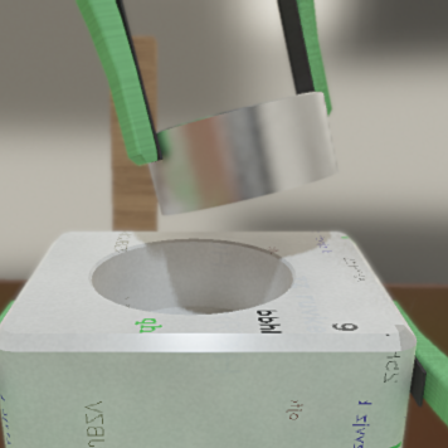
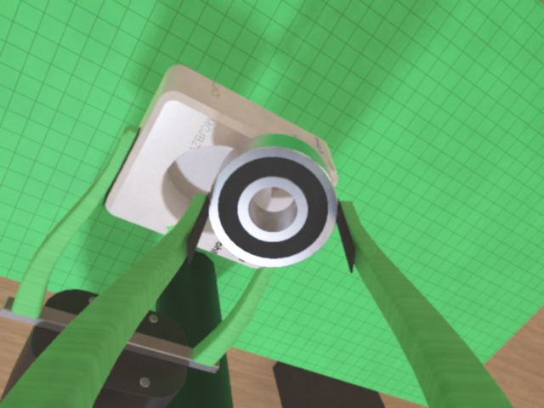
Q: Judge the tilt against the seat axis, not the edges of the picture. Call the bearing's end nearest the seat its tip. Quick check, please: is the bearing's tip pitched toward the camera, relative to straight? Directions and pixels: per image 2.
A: No
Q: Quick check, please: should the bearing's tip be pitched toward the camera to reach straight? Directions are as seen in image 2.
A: Yes
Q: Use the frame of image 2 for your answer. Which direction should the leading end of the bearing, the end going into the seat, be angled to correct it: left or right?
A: left
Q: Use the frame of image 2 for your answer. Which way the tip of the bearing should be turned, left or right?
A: It should be turned to the left.
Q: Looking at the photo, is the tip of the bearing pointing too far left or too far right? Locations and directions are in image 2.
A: It's pointing too far right.
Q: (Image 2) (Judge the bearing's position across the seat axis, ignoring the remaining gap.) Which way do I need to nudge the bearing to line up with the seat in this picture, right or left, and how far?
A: Left, 20.4 mm
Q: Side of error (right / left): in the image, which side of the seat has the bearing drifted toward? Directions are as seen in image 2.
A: Right
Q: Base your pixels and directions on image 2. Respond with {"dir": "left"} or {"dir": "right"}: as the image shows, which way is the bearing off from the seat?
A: {"dir": "right"}
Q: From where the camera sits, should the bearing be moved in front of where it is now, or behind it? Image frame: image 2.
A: behind
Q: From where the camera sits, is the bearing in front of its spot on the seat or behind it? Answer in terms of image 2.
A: in front
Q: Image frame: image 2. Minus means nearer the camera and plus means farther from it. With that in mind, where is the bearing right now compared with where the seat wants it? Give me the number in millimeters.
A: -8.8 mm
